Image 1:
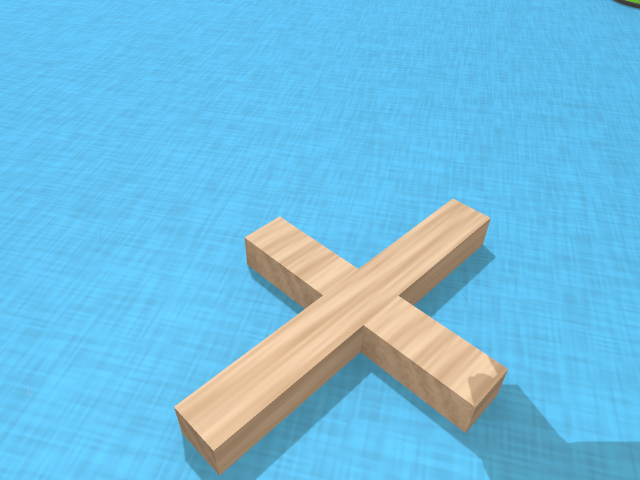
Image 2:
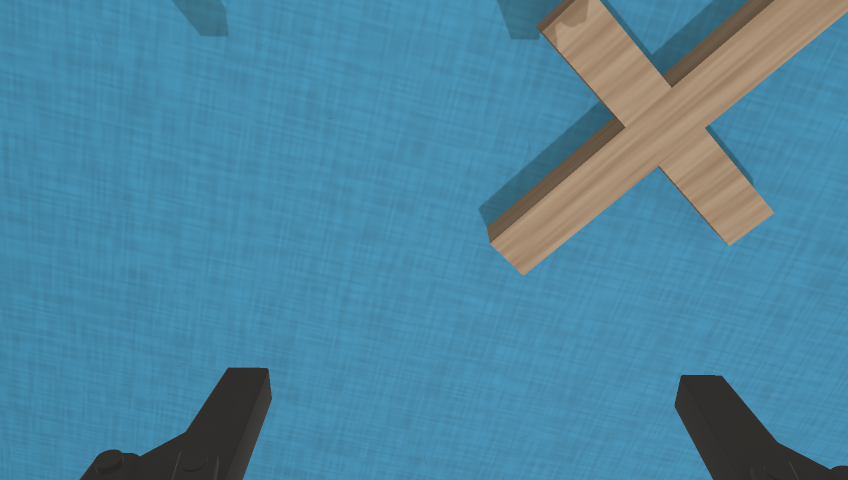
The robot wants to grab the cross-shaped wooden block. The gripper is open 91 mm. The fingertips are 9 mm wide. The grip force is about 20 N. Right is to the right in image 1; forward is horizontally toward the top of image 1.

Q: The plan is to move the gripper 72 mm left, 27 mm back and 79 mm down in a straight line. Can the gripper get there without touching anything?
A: Yes
